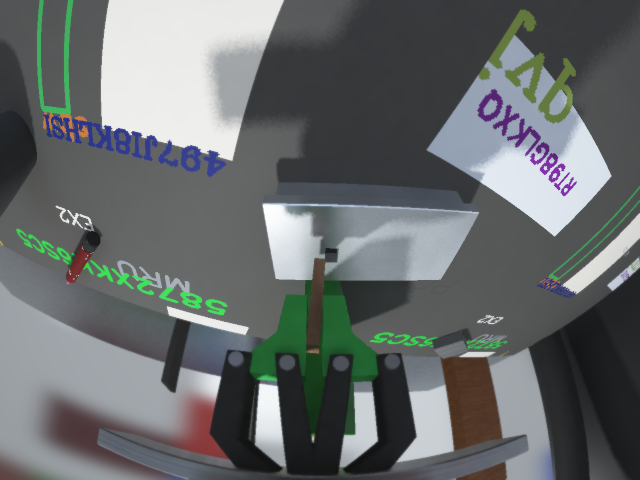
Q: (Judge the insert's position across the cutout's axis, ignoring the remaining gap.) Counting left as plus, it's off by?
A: 4.8 mm
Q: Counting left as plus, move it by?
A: -4.8 mm
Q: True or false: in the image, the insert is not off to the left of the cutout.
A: False
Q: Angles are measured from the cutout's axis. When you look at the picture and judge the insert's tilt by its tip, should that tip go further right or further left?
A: The tip should go further left.
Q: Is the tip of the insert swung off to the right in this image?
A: Yes.
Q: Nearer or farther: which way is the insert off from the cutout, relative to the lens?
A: Nearer
